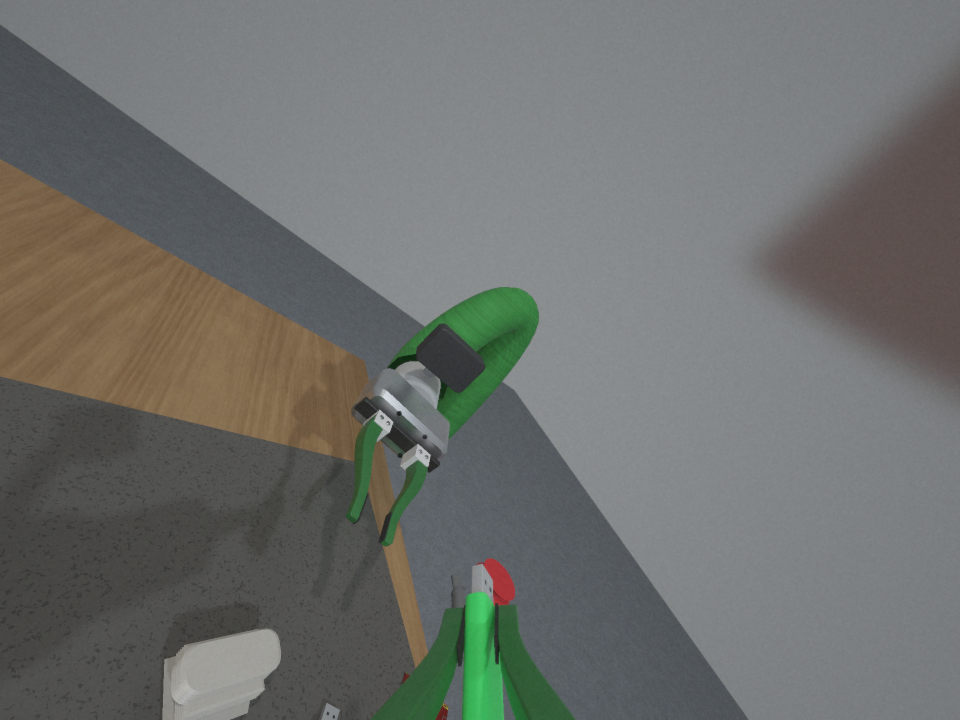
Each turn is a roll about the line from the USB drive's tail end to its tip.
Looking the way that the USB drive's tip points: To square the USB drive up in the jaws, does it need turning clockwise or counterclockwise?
Clockwise

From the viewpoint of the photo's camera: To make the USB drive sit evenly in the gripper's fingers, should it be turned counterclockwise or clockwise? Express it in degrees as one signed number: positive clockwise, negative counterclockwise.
15.6

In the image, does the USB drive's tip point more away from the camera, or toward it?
Away
